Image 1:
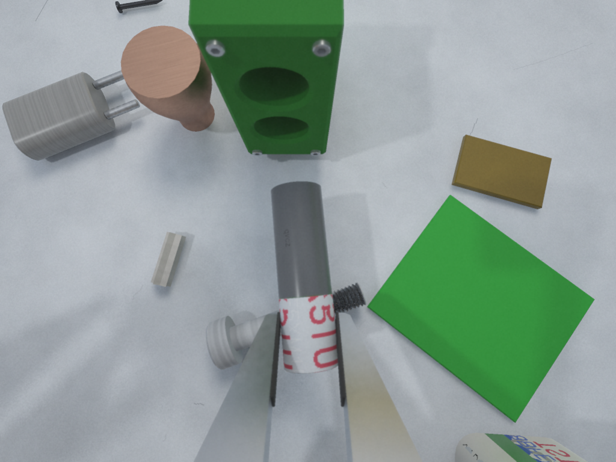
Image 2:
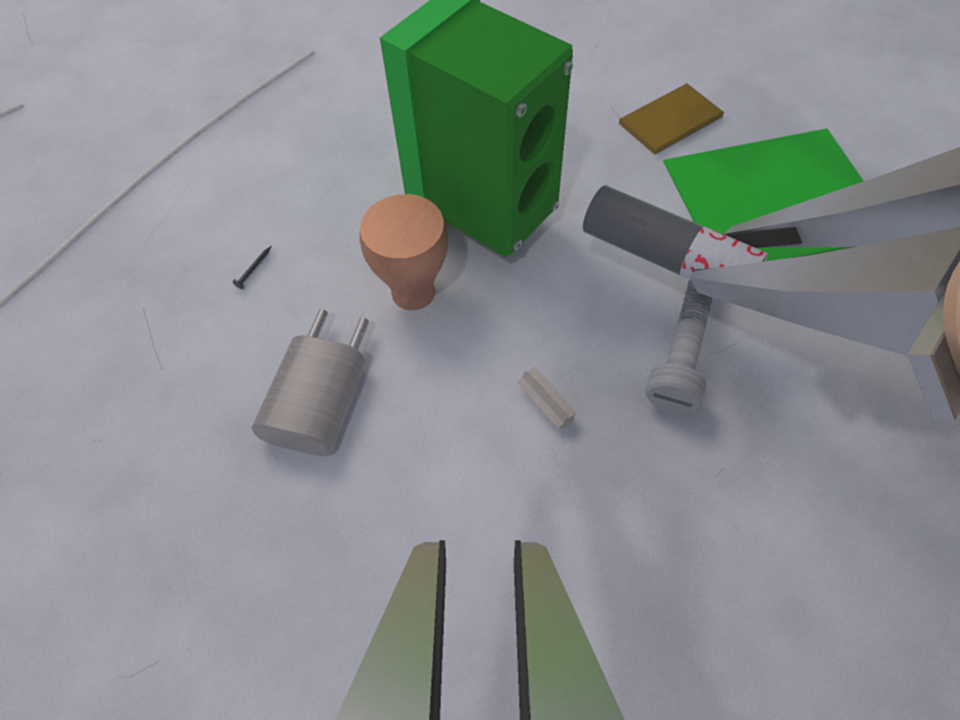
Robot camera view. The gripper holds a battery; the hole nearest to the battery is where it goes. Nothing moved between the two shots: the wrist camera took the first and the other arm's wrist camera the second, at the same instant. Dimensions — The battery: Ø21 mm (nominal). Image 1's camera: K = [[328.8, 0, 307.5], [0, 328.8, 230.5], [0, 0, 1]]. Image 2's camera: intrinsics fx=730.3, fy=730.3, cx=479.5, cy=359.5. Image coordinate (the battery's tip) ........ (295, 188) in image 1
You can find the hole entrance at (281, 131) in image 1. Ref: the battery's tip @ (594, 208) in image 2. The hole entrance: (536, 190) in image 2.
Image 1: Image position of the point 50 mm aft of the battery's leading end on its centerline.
(306, 312)
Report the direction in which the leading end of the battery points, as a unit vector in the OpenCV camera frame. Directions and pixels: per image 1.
[-0.09, -0.98, 0.17]
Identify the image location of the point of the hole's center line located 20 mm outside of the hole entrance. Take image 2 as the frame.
(575, 212)
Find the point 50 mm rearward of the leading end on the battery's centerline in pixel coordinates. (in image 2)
(706, 257)
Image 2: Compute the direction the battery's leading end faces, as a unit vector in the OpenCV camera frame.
[-0.83, -0.45, 0.32]
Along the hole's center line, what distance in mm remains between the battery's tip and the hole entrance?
25 mm
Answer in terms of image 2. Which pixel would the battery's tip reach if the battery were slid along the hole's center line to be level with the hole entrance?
(545, 181)
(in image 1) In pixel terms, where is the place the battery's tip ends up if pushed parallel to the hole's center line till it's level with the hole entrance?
(296, 131)
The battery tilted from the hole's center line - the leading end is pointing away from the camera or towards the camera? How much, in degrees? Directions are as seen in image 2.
Towards, 2 degrees
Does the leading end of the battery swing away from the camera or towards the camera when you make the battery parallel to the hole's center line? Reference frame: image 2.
Away
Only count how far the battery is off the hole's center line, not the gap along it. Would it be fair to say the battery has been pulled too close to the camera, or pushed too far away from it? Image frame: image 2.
pushed
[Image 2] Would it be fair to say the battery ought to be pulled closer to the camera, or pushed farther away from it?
pulled
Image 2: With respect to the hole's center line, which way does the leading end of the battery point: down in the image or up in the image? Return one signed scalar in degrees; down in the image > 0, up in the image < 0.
5
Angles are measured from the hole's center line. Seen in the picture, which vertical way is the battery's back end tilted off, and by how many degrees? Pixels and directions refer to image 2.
Up, 5°
